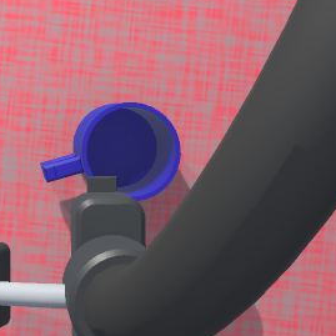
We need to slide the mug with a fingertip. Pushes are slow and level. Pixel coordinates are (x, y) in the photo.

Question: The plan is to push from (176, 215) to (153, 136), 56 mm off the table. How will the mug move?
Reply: It slides, and turns counterclockwise by about 50° (seen from above).
